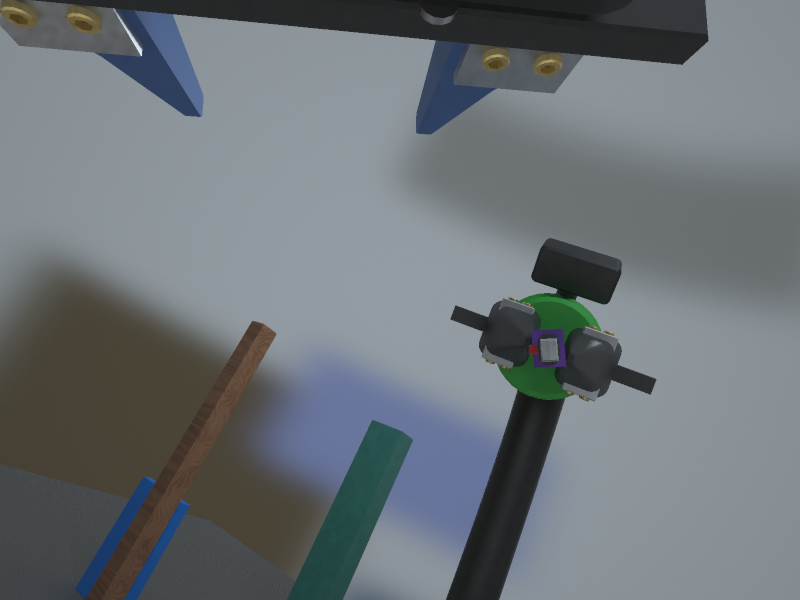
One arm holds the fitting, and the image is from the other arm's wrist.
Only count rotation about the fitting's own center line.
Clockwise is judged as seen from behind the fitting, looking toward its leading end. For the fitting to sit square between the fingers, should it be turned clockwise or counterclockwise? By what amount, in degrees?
Counterclockwise, 24 deg
